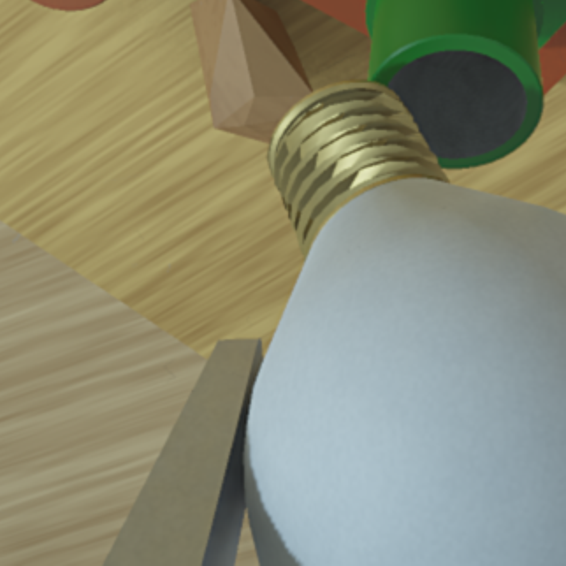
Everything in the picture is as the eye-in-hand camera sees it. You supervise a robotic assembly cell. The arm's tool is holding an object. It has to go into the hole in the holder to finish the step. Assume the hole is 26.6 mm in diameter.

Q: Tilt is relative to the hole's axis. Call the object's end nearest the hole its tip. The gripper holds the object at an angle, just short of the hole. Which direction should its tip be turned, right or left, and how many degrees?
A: Right, 23 degrees

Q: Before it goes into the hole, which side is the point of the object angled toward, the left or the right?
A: It's angled toward the left.

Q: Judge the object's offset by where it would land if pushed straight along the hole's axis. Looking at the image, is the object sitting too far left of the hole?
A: Yes
